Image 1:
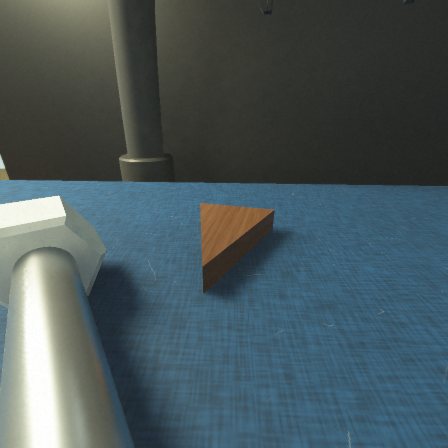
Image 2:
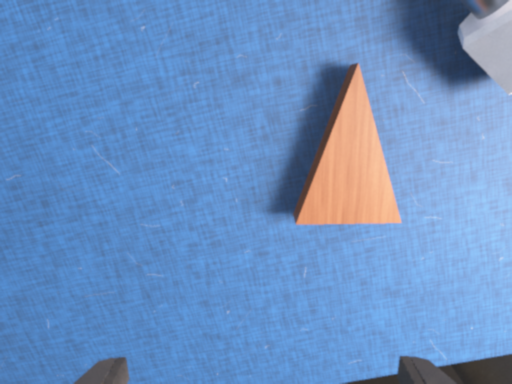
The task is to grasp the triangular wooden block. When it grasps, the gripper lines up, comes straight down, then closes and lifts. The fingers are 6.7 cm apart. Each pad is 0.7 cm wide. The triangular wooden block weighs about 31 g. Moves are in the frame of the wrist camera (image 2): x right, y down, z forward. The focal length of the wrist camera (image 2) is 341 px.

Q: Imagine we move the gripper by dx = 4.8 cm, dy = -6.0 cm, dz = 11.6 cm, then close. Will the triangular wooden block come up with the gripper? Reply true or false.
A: true
